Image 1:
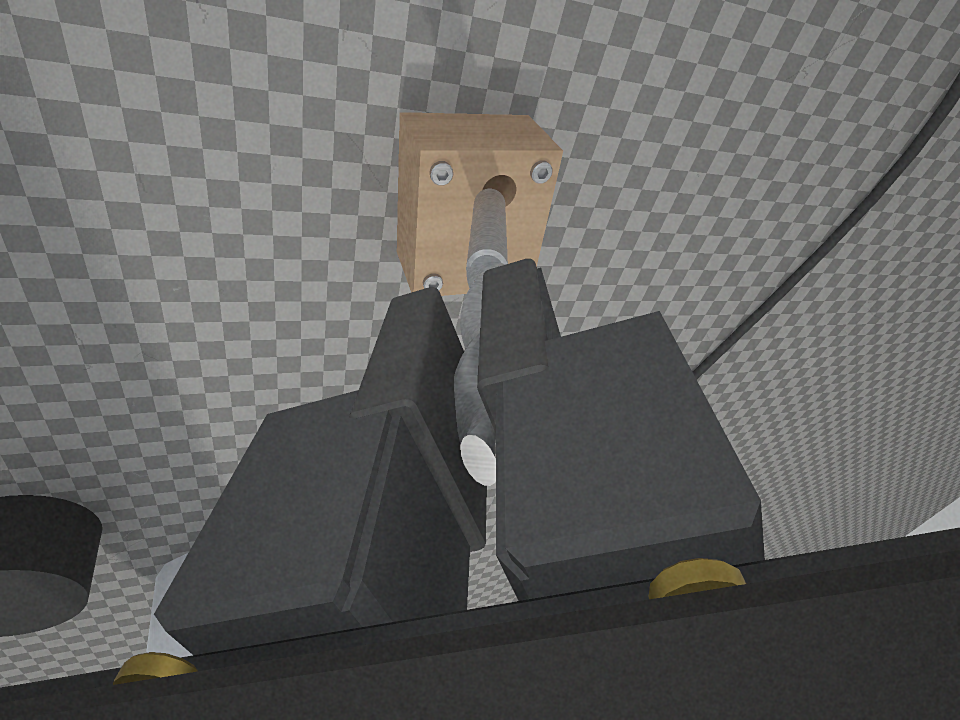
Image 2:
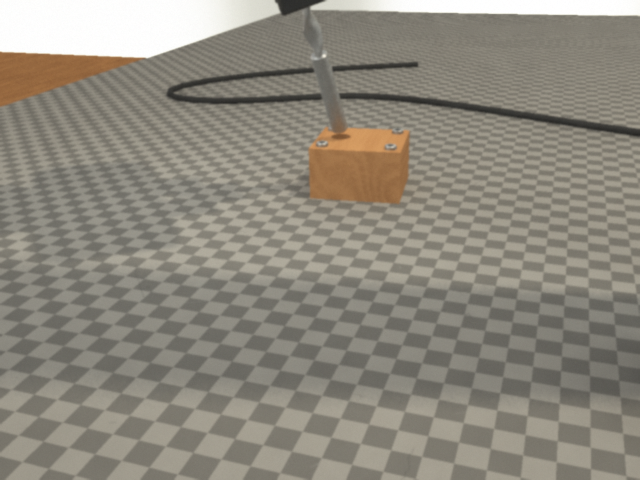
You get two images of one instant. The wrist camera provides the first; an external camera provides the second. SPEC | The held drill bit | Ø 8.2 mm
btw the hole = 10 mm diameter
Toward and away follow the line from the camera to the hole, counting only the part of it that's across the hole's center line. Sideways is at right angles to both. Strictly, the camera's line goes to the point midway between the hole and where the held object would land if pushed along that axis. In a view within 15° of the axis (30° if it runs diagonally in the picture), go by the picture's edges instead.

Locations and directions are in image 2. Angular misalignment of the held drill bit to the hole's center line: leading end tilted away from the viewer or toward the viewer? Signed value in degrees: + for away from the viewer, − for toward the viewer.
18

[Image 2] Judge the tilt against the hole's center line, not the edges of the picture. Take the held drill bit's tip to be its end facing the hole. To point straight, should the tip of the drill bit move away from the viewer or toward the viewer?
toward

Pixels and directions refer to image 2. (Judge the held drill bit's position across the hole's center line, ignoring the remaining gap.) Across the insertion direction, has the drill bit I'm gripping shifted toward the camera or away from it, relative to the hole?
It has shifted toward the camera.

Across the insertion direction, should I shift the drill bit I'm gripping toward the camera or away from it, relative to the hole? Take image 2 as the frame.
I should shift it away from the camera.

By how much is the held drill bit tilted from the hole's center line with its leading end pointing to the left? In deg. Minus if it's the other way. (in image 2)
-13

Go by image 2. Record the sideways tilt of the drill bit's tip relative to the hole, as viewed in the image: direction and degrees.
Right, 13°
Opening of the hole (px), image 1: [498, 192]
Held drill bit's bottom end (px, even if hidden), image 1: [489, 203]
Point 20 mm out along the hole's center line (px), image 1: [525, 230]
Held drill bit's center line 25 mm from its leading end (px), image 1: [488, 237]
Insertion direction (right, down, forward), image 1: [-0.30, -0.67, 0.67]
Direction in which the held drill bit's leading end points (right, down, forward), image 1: [0.03, -0.55, 0.83]
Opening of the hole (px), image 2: [340, 136]
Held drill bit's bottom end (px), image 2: [340, 129]
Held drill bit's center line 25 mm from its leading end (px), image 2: [328, 86]
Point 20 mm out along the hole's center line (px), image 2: [340, 97]
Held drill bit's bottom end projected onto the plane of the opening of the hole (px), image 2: [340, 139]
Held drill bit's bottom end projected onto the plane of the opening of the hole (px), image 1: [484, 194]

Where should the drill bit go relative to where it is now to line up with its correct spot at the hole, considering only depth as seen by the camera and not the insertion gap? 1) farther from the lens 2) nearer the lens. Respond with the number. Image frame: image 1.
1

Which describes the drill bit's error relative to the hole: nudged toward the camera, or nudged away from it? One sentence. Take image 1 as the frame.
It's nudged toward the camera.

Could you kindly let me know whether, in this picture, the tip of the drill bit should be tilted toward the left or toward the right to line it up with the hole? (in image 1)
The tip should be tilted toward the left.

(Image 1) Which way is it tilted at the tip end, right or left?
right
